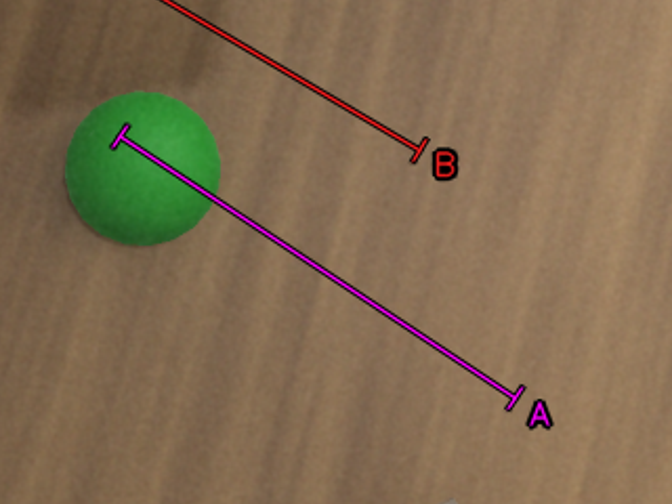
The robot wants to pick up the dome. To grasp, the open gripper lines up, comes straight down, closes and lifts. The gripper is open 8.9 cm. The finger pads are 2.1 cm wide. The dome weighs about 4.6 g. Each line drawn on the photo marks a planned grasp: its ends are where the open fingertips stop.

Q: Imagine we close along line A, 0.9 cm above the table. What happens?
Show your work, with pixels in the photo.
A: Open fingertips: (120, 136) and (515, 398)
Way in: a finger hits the dome at (114, 135).
Answer: A finger hits the dome on the way in.
